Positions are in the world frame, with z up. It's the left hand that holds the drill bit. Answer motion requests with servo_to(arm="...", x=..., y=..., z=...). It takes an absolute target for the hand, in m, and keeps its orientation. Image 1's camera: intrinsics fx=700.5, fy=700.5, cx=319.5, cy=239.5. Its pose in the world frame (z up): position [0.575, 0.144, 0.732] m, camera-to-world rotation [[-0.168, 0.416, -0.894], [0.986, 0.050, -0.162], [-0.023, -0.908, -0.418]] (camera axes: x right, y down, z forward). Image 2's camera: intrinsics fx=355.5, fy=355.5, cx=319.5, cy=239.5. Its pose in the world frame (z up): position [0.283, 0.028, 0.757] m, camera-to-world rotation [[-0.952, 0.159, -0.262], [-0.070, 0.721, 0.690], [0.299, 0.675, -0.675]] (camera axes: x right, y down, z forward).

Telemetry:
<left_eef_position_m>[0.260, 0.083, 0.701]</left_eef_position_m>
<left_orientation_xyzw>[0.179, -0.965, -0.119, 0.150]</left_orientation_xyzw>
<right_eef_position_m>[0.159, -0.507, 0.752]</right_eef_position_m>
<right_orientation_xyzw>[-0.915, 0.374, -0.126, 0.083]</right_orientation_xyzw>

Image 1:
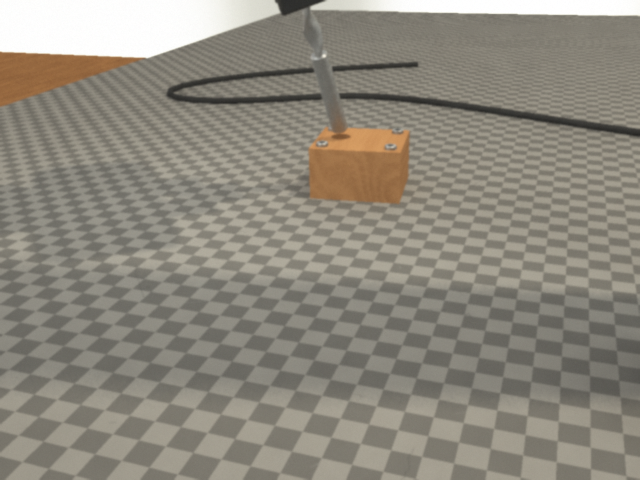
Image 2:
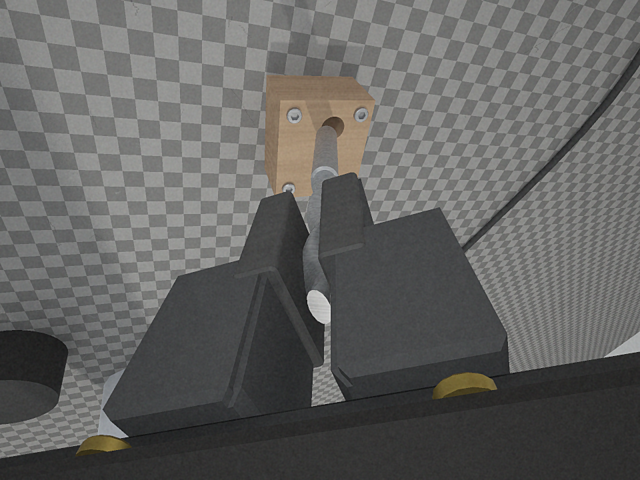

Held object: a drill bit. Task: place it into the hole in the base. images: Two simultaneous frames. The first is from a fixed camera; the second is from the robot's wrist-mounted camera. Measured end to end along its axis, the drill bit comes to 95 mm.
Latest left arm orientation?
[0.179, -0.965, -0.119, 0.150]

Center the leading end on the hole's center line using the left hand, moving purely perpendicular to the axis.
servo_to(arm="left", x=0.256, y=0.083, z=0.701)
